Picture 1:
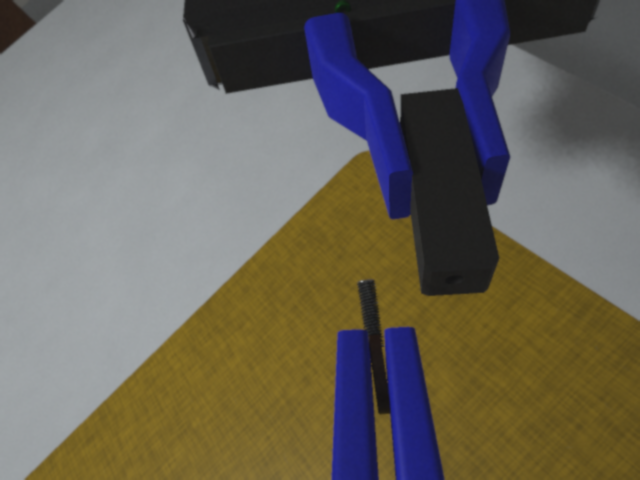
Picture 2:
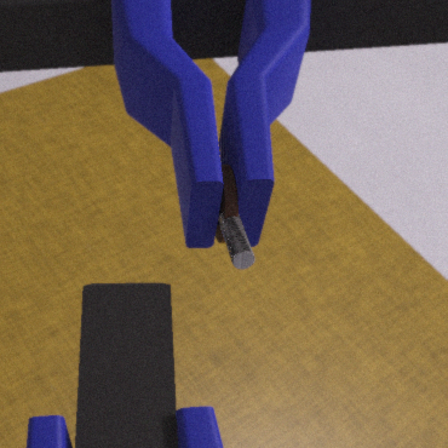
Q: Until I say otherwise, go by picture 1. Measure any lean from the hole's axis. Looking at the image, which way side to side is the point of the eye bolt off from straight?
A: Left

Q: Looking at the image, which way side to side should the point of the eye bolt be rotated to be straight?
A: Right

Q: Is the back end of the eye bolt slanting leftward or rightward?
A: It slants rightward.

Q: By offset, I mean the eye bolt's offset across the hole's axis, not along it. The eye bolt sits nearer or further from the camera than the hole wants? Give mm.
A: Nearer, 8.6 mm.

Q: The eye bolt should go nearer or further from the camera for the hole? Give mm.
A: Further, 8.6 mm.

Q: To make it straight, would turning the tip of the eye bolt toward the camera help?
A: No

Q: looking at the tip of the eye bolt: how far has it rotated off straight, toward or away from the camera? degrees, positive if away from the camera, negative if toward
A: -17°

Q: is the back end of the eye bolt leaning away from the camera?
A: yes

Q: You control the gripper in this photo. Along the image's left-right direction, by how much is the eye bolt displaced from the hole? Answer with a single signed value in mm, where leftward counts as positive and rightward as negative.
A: +18.4 mm
